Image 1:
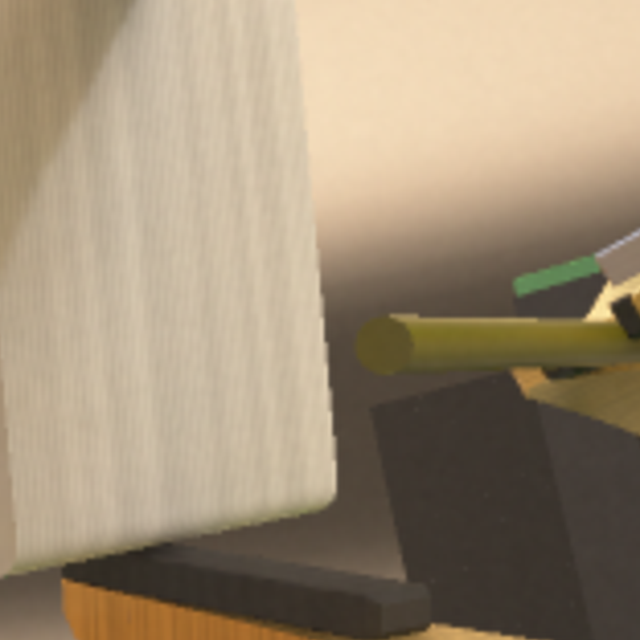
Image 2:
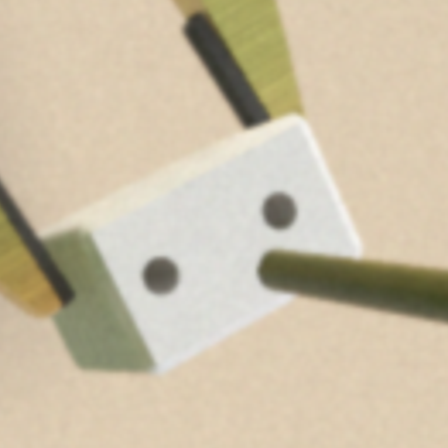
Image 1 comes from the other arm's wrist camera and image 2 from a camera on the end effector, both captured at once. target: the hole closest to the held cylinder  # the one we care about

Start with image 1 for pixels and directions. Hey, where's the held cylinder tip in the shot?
[383, 345]
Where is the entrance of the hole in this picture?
[206, 406]
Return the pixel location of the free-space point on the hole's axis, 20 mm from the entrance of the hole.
[373, 383]
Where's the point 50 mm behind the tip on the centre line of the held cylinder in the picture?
[613, 343]
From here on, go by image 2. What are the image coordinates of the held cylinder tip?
[276, 270]
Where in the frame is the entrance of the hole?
[161, 276]
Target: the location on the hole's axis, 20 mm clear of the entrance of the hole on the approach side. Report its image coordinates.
[226, 266]
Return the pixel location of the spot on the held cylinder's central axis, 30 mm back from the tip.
[432, 294]
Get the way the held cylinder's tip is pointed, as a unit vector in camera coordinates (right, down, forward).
[-0.37, -0.19, 0.91]
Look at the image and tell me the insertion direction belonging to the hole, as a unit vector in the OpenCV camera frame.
[-0.37, -0.08, 0.93]
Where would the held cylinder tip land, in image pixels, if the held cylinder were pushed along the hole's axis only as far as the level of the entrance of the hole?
[187, 281]
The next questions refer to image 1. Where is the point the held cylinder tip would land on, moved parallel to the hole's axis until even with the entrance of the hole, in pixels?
[177, 367]
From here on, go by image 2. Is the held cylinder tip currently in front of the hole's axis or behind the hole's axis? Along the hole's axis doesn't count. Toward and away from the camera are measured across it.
Behind
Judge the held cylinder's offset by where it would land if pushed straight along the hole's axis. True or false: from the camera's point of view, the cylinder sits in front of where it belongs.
False
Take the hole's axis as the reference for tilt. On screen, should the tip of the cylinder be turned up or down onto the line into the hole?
down
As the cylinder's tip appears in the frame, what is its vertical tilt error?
Tip tilted up
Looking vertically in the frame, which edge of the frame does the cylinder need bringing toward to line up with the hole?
The top edge
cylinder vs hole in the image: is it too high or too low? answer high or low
low
